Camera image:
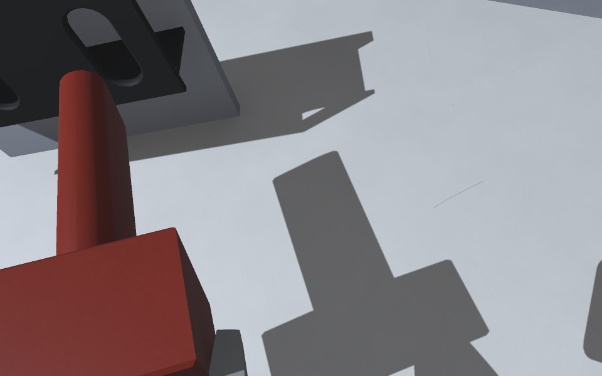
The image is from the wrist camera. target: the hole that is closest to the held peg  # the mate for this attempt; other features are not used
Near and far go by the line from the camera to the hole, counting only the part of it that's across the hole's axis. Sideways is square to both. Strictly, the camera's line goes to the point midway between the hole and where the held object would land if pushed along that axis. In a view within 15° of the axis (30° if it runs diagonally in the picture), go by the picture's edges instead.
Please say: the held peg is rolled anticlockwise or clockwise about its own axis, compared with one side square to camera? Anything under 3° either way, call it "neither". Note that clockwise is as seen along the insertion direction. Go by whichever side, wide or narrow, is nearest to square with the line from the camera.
anticlockwise
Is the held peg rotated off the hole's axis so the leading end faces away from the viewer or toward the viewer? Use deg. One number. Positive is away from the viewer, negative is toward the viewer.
9
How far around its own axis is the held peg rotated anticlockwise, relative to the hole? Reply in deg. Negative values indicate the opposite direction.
-12
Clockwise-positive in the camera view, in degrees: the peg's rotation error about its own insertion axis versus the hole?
12°
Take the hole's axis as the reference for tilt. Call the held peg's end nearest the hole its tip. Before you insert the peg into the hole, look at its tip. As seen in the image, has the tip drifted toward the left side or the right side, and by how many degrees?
The left side, 11 degrees
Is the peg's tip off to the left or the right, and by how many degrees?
The left, 11°
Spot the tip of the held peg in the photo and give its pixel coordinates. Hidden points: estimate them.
(95, 107)
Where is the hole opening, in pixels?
(105, 50)
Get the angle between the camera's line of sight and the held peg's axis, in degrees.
42°
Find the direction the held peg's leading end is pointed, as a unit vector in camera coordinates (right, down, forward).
[-0.28, -0.79, 0.55]
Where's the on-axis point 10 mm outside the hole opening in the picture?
(100, 68)
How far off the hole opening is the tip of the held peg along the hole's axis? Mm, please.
30.1 mm
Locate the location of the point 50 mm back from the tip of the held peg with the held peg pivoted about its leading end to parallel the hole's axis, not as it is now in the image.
(62, 229)
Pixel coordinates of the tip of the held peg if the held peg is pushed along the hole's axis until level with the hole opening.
(110, 51)
